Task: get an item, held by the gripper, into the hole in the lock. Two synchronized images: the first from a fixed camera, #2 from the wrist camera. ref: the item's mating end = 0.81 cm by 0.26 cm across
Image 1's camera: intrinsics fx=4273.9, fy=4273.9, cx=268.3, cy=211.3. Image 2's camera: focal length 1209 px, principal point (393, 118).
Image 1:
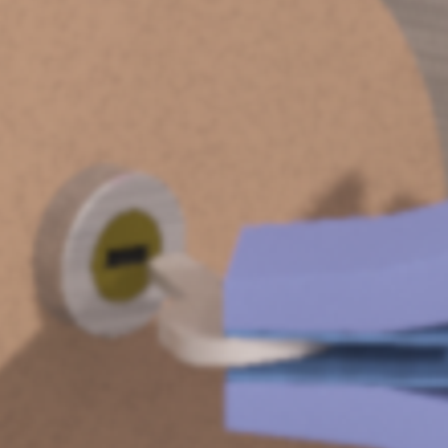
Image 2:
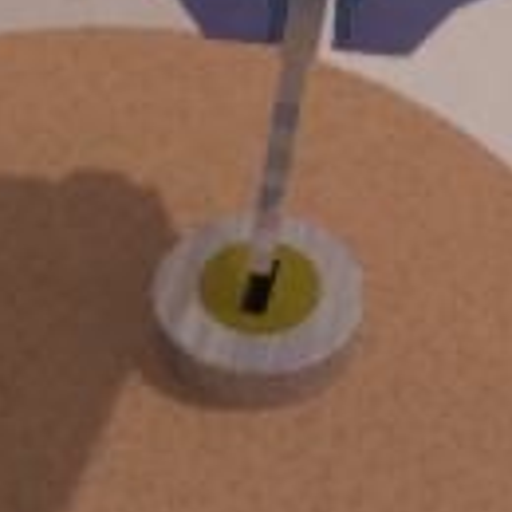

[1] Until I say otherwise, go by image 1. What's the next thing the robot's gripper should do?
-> Tilt the item's back end 7.6 deg toward the top of the picture and 26.2 deg away from the viewer, pivoting on its leading end. Twist it 7.6 deg clockwise, as seen from its back end. Move the item 1.2 mm toward the bottom of the picture and 2.5 mm toward the viewer. Then guide it straight in.
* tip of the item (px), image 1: (170, 262)
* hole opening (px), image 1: (126, 256)
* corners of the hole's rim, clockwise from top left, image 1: (105, 249), (149, 242), (147, 262), (104, 270)
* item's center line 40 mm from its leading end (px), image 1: (256, 334)
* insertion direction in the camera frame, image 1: [-0.70, -0.23, 0.67]
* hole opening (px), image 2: (259, 286)
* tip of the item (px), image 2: (258, 268)
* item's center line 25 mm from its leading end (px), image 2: (297, 47)
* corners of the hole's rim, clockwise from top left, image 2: (255, 256), (280, 260), (264, 316), (238, 312)
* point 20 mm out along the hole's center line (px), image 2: (267, 158)
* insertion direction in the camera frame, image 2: [-0.11, 0.75, 0.66]
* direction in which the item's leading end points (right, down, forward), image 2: [-0.19, 0.95, 0.24]
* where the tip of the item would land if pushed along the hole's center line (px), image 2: (256, 304)
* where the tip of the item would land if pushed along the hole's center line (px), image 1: (141, 252)
